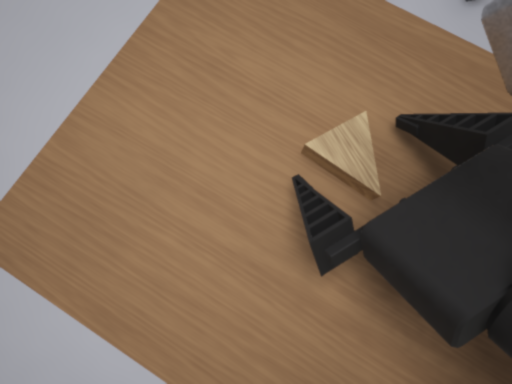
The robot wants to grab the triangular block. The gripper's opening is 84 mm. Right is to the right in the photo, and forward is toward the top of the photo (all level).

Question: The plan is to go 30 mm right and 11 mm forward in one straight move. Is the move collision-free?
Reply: No
